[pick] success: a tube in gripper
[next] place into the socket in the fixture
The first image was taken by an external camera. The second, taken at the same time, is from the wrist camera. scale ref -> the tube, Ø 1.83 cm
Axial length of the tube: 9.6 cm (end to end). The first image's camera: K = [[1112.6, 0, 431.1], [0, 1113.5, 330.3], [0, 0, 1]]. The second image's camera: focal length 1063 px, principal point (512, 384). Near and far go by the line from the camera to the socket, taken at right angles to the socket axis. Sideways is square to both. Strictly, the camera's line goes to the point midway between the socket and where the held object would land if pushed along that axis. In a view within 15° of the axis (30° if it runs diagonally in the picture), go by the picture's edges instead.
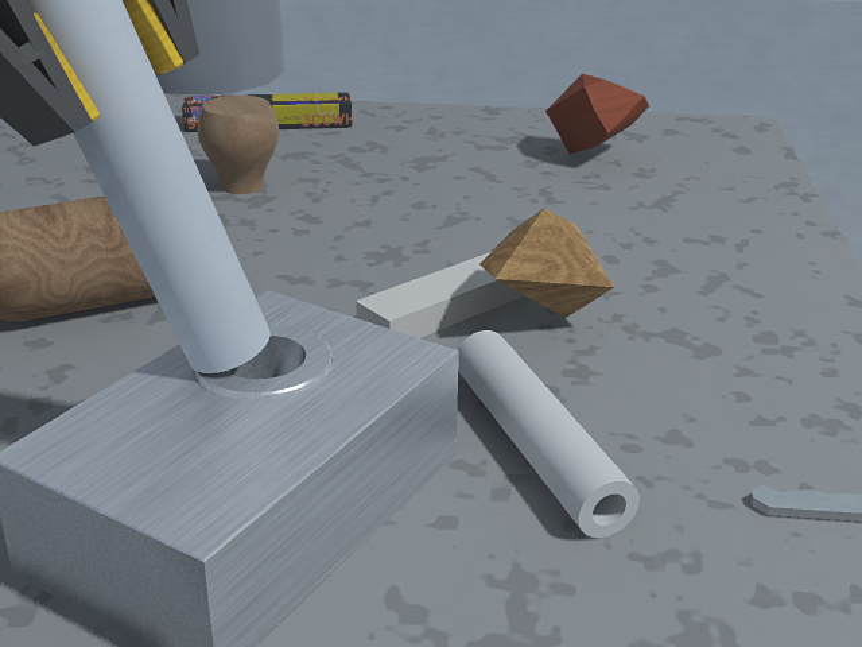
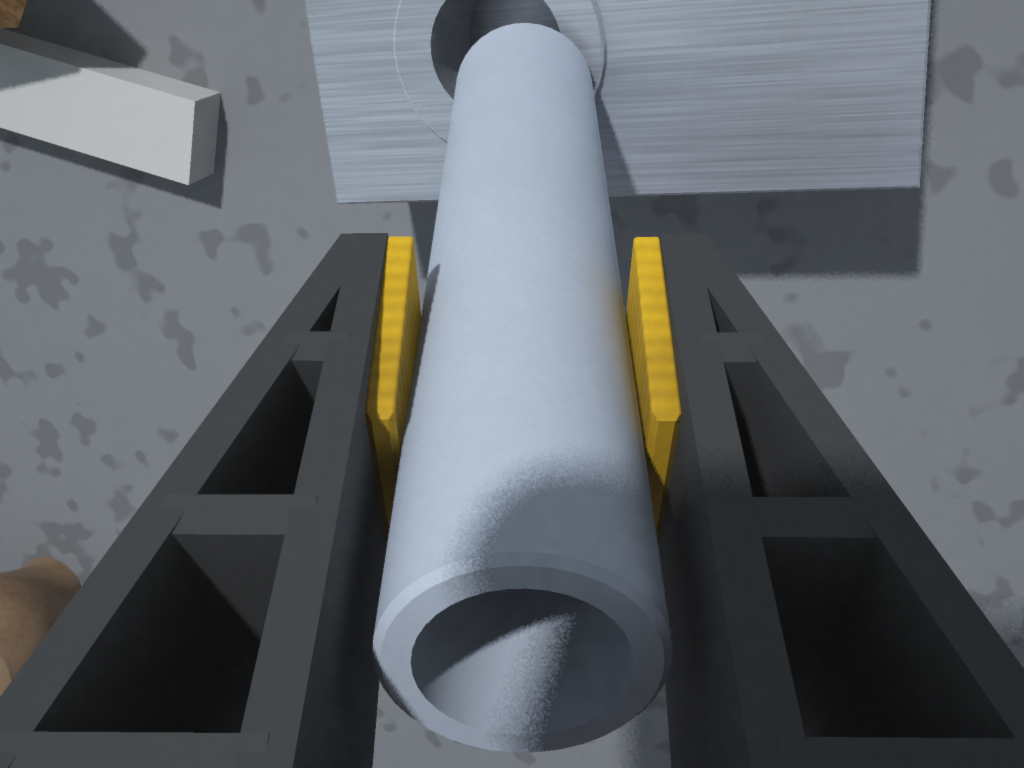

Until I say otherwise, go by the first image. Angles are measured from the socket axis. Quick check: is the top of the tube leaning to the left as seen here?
Yes.
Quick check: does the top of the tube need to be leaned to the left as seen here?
No.
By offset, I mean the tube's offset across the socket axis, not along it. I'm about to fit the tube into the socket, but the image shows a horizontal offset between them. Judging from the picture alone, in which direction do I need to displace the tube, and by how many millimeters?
Right, 7 mm.
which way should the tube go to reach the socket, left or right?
right
